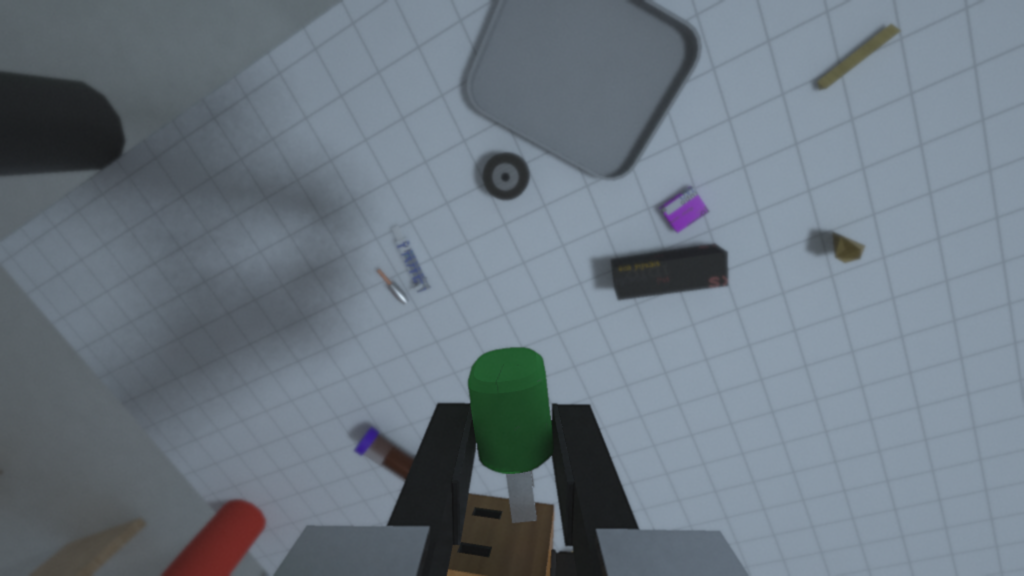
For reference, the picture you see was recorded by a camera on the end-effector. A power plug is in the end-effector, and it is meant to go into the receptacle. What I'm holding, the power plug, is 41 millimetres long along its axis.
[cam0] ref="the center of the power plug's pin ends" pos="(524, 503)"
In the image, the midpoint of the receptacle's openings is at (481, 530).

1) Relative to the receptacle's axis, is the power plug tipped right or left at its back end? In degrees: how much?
7 degrees left
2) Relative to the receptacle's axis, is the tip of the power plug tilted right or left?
Right
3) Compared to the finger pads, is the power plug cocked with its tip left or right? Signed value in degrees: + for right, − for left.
7
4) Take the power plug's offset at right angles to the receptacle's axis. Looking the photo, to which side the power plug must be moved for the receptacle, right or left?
Left
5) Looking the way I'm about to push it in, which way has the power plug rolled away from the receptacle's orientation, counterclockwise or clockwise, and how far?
Counterclockwise, 10°.
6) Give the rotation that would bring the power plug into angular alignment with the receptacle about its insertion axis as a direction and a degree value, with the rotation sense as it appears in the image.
clockwise 10 deg
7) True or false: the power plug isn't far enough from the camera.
False
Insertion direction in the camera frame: [-0.01, 0.98, 0.18]
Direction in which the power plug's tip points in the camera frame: [0.12, 0.98, 0.19]
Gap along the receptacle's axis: 3.8 mm
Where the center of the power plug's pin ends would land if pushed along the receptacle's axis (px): (523, 515)
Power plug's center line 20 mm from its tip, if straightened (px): (525, 436)
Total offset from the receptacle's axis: 12.6 mm
